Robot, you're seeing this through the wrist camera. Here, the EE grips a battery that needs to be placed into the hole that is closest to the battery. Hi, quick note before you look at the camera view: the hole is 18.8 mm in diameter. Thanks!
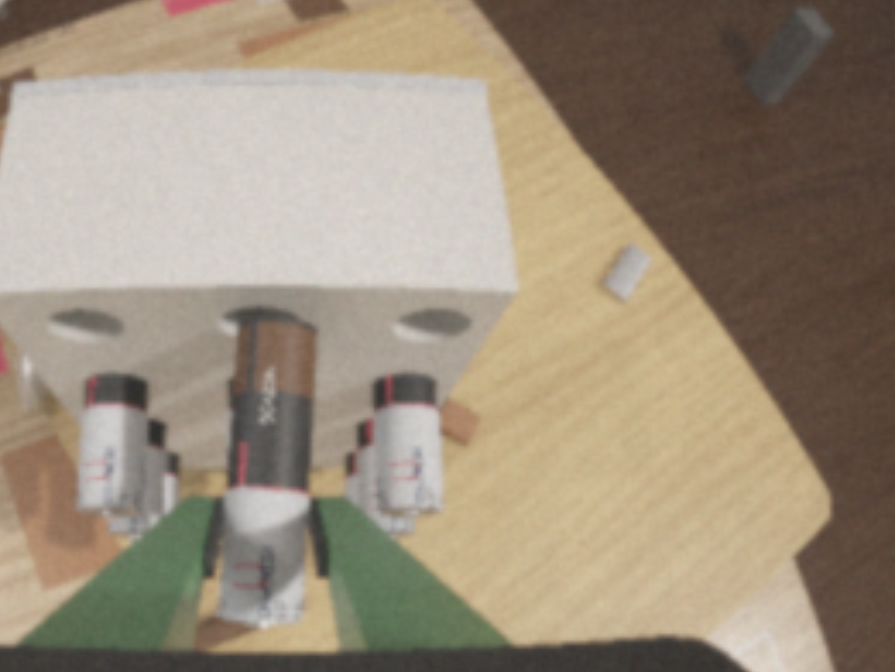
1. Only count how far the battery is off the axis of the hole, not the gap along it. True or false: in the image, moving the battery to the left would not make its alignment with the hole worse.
True
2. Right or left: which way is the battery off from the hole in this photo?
It's off to the right.
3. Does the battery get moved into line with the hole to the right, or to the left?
left
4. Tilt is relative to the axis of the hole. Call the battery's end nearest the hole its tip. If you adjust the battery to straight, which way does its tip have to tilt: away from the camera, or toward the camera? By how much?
Away from the camera, 6.3 degrees
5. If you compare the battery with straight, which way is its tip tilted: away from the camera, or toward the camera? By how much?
Toward the camera, 6.3 degrees
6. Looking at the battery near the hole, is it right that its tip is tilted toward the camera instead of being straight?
Yes
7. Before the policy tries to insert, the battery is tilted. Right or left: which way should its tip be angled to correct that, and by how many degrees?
Left, 3.5 degrees
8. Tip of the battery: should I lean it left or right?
Left.
